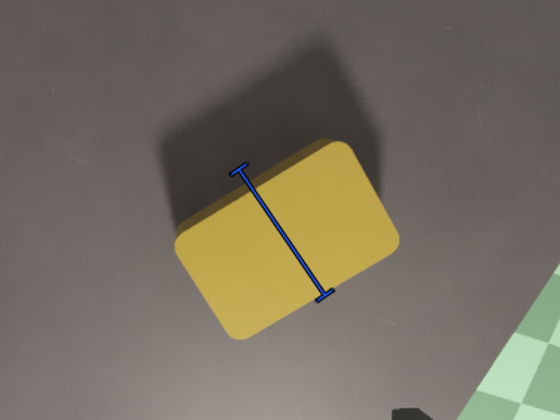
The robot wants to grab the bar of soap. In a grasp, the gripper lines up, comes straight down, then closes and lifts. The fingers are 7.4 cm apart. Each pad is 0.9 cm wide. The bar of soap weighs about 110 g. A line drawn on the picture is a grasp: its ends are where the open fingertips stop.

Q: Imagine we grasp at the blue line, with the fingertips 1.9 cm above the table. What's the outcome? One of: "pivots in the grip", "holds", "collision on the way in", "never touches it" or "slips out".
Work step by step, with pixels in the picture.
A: Open fingertips: (238, 169) and (324, 295)
Way in: clear.
The fingers overlap it by 0.8 cm from their tips.
Width at the pads: 5.9 cm
Once gripped, the pads press on it head-on.
Weight: about 110 g
Center of mass: (282, 237), 0.1 cm horizontally from the middle of where it's gripped
The pads can hold that.
Answer: holds
